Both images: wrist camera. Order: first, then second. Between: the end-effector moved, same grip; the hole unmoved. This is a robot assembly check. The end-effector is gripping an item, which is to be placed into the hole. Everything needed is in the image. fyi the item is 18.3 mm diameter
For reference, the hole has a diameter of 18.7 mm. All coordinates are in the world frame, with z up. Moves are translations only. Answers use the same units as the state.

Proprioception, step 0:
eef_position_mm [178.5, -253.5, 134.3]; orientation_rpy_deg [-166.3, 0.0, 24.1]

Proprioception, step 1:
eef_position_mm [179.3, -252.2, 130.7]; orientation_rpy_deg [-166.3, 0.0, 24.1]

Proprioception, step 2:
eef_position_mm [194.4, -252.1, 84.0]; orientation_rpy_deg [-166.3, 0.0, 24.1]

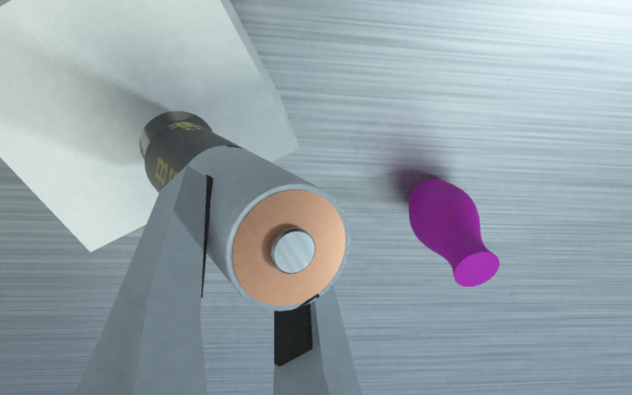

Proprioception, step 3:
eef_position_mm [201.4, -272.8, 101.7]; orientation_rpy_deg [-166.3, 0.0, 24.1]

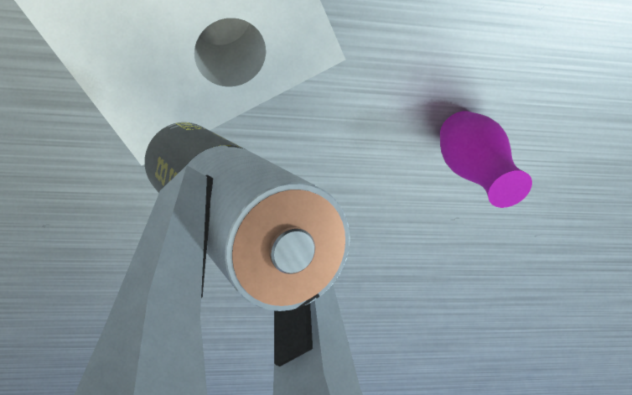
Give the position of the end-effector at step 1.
[179.3, -252.2, 130.7]

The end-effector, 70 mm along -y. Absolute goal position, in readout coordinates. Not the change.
[201.4, -342.8, 101.7]
